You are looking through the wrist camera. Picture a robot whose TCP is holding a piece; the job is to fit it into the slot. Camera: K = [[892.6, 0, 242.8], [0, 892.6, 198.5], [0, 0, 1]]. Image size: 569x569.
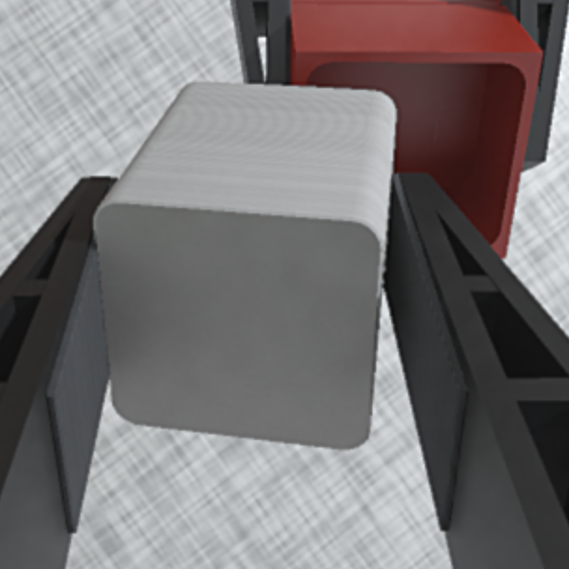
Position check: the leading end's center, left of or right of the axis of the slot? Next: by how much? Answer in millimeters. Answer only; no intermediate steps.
17 mm left
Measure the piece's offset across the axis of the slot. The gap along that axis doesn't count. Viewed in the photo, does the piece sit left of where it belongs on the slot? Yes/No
Yes
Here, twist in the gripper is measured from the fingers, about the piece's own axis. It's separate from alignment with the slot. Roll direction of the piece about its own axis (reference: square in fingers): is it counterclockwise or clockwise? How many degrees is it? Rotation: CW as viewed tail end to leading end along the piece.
0°
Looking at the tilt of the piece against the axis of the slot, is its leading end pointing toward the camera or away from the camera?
Away
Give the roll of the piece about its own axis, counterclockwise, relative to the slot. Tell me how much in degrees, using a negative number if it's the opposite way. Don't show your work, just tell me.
1
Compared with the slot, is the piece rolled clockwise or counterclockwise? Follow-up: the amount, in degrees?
1° counterclockwise
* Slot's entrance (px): [407, 161]
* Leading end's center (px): [283, 184]
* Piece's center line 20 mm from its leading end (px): [259, 259]
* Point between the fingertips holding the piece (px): [254, 233]
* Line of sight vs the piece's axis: 28°
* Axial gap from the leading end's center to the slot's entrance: 5 mm
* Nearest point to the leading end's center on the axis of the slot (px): [413, 179]
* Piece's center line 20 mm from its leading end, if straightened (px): [289, 266]
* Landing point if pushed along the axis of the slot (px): [282, 167]
